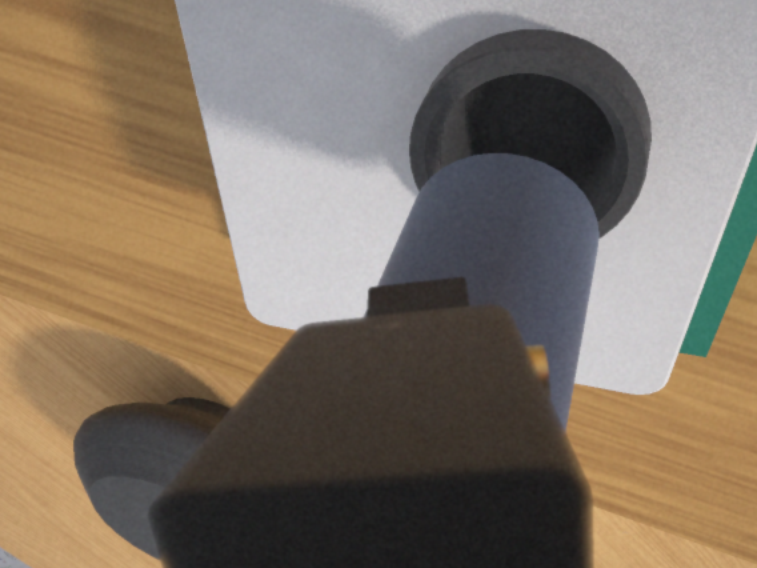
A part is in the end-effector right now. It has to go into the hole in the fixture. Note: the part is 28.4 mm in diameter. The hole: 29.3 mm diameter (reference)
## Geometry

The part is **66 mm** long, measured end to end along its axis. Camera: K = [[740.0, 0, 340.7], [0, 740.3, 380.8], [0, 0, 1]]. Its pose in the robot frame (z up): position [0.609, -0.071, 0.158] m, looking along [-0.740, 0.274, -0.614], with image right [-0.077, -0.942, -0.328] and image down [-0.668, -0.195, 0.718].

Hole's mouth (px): (521,165)
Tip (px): (501,236)
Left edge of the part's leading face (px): (412,211)
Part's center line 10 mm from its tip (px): (487,278)
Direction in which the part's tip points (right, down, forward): [0.32, -0.73, 0.60]
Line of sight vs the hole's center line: 32°
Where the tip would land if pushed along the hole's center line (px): (521,172)
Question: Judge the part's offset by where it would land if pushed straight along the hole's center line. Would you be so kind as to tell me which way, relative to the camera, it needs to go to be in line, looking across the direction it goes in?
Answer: Toward the camera
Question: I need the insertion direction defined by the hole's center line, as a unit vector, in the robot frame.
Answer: [0.00, 0.00, -1.00]
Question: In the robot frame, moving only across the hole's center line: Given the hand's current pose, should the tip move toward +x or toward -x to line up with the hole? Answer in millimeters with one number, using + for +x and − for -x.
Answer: 1
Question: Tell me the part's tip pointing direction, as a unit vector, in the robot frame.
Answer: [0.02, 0.01, -1.00]
